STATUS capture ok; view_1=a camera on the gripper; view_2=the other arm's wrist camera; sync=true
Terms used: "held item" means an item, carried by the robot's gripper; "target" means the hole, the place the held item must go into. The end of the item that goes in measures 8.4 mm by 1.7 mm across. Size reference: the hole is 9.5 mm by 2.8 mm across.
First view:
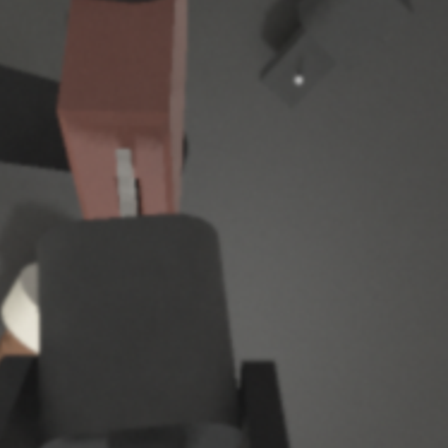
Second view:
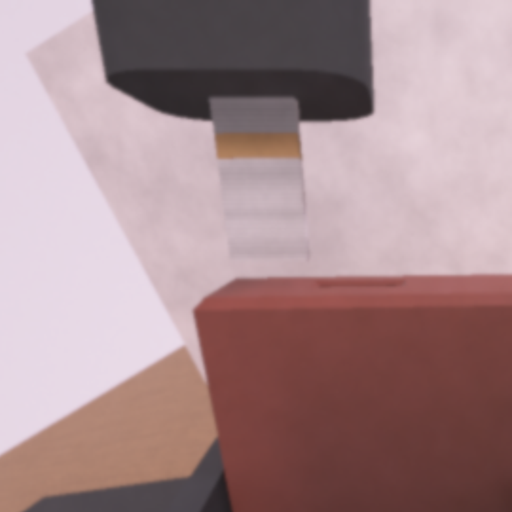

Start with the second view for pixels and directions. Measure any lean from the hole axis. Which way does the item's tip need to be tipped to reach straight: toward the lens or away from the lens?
Away from the lens, by 7°.
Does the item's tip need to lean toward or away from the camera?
It needs to lean away from the camera.
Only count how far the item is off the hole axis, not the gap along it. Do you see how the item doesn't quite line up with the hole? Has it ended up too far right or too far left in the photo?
It's ended up too far left.
